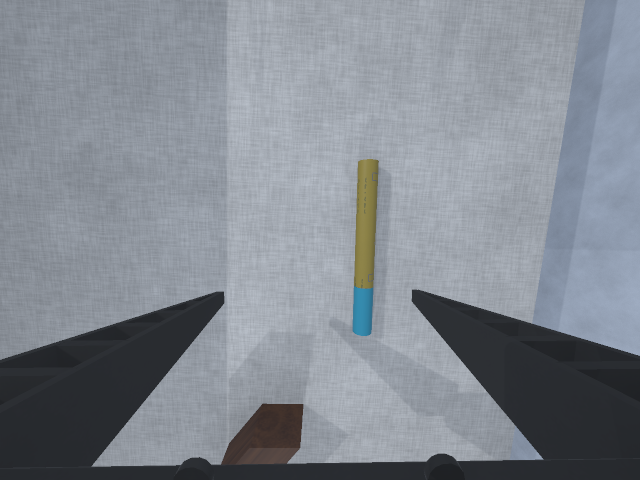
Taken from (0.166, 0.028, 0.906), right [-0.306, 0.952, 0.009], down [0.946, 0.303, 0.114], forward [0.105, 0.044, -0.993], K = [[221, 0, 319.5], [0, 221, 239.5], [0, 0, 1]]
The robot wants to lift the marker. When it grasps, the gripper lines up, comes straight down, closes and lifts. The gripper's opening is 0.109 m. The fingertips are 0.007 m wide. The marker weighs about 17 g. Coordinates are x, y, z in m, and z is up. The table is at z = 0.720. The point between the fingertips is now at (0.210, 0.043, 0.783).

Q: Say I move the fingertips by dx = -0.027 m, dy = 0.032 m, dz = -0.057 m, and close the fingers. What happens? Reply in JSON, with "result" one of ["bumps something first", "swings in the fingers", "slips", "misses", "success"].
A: {"result": "success"}
